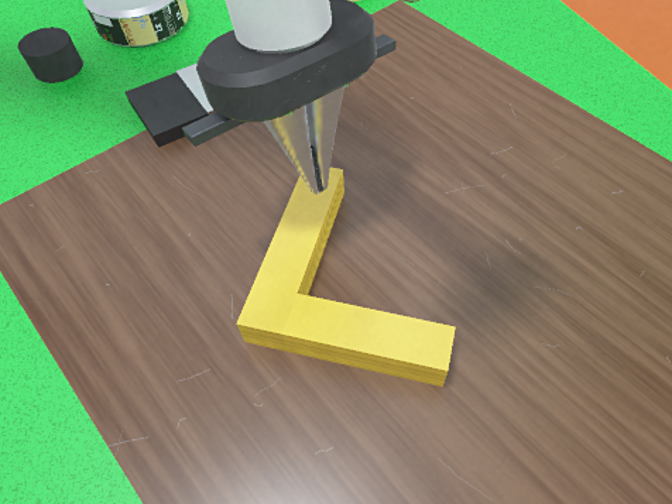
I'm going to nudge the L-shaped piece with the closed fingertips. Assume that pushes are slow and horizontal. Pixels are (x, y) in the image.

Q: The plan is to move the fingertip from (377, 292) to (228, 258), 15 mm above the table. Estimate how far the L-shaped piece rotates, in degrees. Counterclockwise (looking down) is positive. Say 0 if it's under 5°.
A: 0

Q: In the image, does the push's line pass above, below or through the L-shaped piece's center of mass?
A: Through it

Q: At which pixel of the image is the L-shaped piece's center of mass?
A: (325, 285)

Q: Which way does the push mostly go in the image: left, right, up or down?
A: left
